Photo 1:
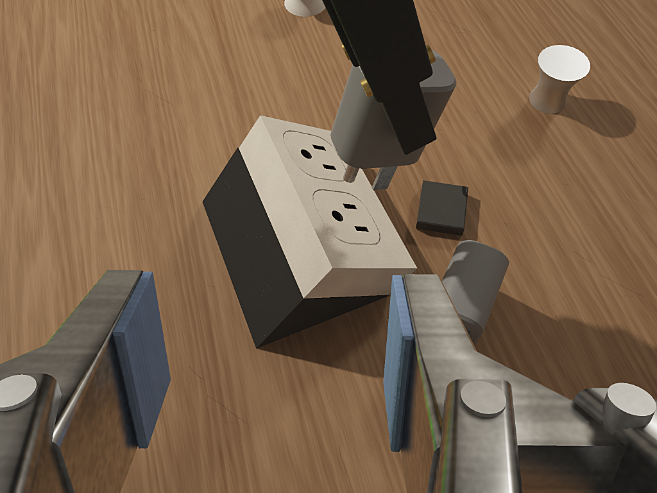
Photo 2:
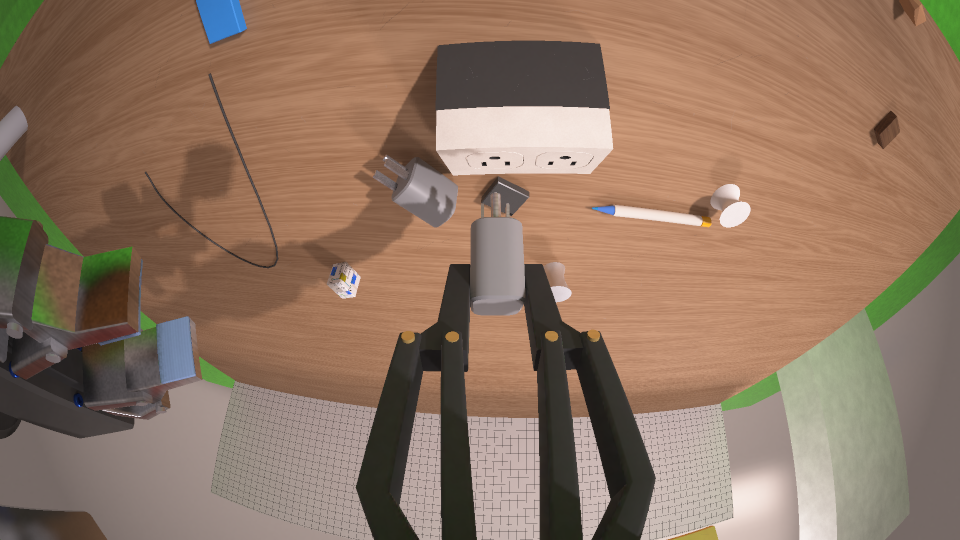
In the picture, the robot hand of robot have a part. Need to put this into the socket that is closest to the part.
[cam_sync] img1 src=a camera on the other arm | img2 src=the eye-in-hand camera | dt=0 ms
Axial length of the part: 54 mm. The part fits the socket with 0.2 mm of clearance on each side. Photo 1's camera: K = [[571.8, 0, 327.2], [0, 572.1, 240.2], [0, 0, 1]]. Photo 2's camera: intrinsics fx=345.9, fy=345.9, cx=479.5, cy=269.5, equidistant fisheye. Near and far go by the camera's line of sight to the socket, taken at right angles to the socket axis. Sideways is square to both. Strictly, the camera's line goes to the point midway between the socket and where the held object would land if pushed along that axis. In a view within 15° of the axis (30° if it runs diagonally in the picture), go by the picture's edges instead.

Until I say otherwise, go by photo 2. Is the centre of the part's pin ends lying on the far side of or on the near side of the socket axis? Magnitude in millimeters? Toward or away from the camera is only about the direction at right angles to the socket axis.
near side, 11 mm
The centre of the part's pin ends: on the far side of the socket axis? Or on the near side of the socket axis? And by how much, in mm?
near side, 11 mm
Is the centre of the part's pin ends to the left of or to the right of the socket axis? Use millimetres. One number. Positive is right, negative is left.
0
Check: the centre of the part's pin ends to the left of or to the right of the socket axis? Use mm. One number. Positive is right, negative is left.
0
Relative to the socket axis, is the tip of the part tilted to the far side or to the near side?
far side
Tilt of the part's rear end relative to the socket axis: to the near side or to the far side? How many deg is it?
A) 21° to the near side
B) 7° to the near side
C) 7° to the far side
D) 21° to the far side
A
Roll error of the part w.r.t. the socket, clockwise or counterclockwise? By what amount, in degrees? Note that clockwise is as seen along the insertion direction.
clockwise, 5°
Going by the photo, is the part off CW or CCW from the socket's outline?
It's off 5° CW.
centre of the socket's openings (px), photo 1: [347, 216]
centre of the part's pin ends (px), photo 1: [362, 177]
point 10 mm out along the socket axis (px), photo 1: [360, 202]
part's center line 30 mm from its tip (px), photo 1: [385, 121]
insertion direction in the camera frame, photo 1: [-0.55, 0.61, 0.58]
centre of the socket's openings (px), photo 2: [495, 161]
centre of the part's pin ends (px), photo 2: [495, 201]
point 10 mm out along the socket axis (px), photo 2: [495, 179]
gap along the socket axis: 24 mm
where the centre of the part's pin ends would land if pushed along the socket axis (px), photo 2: [494, 155]
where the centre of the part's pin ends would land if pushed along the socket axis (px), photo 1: [329, 215]
